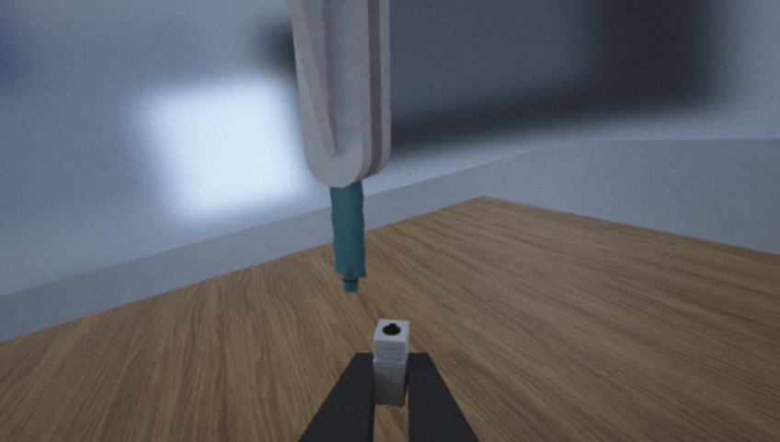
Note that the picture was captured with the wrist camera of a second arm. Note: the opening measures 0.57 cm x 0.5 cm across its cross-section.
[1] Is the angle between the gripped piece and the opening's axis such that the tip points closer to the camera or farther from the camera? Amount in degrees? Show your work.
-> If it were straight, the gripped piece would be seen about 61° from end-on
It's seen about 63° from end-on
Its back end leans 63 - 61 = 2° farther from the camera, so its tip points closer to the camera
=> closer, 2°

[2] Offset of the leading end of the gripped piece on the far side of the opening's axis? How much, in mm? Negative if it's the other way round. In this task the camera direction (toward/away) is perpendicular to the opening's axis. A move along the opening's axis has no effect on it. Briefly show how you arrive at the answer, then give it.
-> Tip at [351, 288], opening at [391, 330]
Gap along the axis ≈ 12.4 mm
Pushed straight in, it lands at [352, 327]
Its miss has a component of 4.3 px farther from the camera
Scale that way ≈ 2.01 px/mm
Offset = 4.3 / 2.01 = 2.1 mm
=> 2.1

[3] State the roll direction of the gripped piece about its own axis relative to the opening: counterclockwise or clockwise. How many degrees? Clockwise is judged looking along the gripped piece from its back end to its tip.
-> clockwise, 17°
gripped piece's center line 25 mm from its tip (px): [346, 202]
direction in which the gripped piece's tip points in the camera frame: [0.01, 0.95, 0.31]
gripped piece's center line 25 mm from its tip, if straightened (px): [348, 203]
